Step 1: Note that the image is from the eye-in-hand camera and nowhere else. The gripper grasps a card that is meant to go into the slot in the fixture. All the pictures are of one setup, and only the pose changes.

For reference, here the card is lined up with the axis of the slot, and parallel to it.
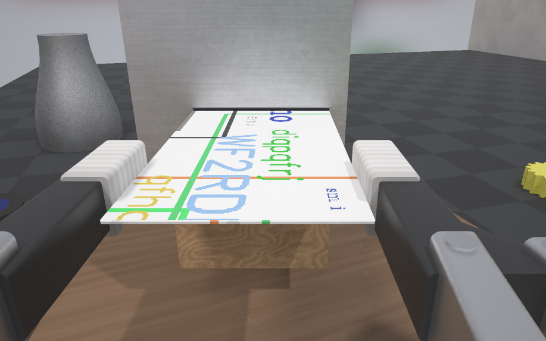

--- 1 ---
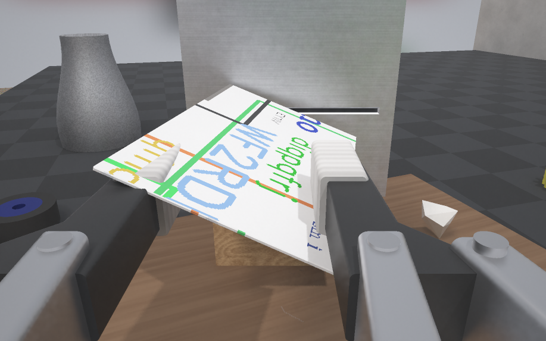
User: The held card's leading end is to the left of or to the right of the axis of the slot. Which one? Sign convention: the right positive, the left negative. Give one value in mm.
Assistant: -7.8
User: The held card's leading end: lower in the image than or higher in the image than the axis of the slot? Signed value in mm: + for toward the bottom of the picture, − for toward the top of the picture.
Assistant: -1.5
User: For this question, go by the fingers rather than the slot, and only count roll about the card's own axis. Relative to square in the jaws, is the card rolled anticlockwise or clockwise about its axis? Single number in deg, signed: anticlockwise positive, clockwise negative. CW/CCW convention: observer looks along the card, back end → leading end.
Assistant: -20.4
